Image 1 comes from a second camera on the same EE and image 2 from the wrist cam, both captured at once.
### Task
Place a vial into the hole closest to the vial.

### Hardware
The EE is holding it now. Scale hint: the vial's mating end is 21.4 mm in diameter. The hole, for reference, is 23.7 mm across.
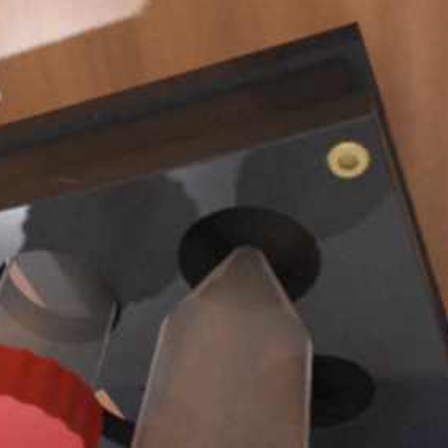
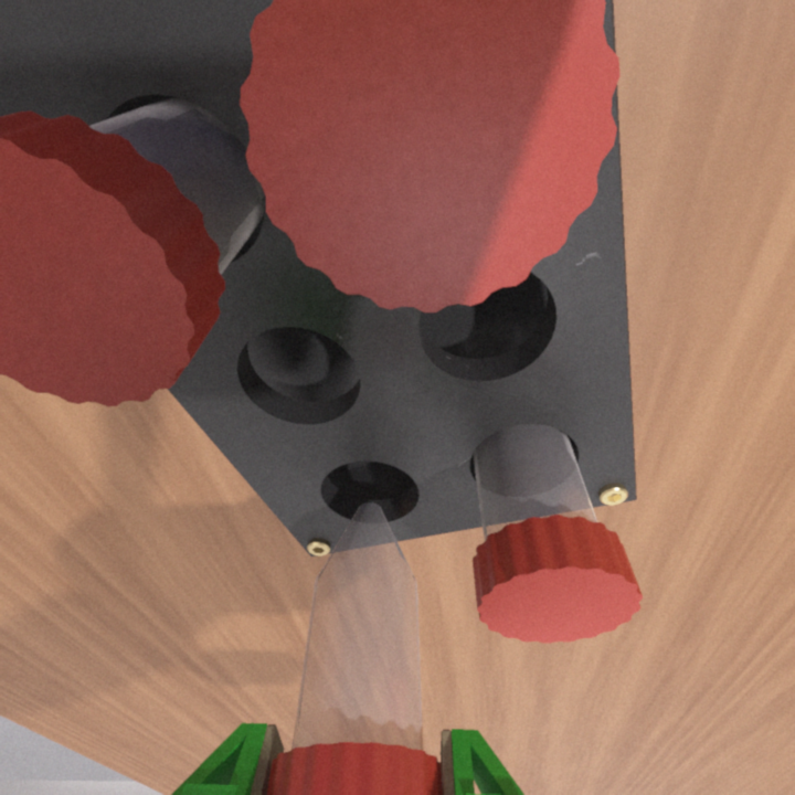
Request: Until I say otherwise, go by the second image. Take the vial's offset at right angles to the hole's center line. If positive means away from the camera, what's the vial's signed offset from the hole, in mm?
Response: +2.8 mm
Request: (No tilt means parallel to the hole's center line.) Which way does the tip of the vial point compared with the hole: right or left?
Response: Left
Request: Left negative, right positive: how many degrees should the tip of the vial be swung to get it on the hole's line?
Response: 2.1°
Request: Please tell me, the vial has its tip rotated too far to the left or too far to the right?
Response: Too far to the left.
